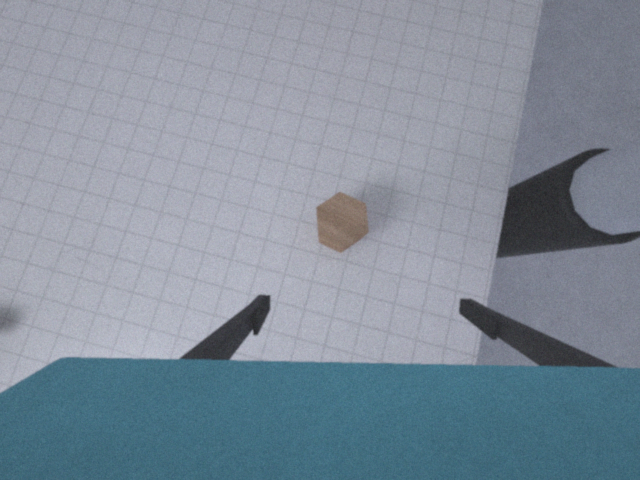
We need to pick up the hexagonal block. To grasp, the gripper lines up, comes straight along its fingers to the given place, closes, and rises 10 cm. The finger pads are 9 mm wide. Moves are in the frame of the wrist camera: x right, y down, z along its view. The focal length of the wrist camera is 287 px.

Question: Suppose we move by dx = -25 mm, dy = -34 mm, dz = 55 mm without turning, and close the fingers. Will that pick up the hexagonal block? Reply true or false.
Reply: false

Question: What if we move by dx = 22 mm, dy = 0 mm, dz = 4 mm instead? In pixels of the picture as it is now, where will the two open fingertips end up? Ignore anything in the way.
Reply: [308, 300] and [492, 304]

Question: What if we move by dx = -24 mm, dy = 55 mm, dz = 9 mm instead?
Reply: [234, 388] and [412, 391]

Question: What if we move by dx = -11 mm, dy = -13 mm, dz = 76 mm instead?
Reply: [273, 267] and [403, 269]

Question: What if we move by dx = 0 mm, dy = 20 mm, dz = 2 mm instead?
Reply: [271, 334] and [457, 338]
